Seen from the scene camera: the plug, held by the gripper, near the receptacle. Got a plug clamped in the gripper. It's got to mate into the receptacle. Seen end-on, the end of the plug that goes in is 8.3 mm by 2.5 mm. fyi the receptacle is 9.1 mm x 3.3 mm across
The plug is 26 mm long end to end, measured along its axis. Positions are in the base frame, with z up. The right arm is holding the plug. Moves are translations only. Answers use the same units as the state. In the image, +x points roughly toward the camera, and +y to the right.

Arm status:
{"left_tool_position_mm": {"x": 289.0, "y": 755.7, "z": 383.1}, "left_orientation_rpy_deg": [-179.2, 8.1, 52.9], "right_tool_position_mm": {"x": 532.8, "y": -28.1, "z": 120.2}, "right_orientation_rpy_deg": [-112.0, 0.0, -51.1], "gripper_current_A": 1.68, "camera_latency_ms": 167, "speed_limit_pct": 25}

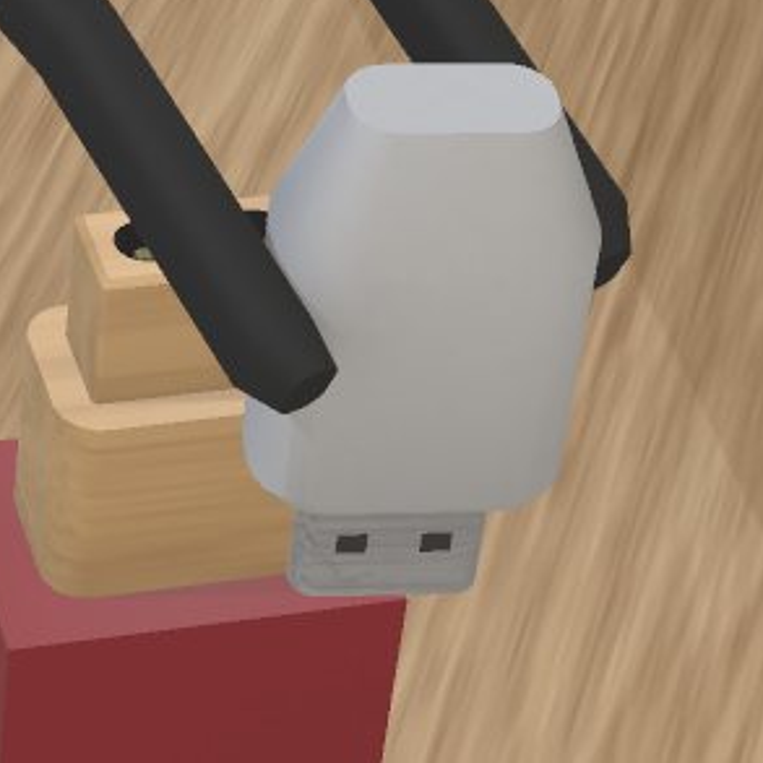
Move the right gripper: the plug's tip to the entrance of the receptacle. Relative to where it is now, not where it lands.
{"x": -31.1, "y": -9.2, "z": -6.7}
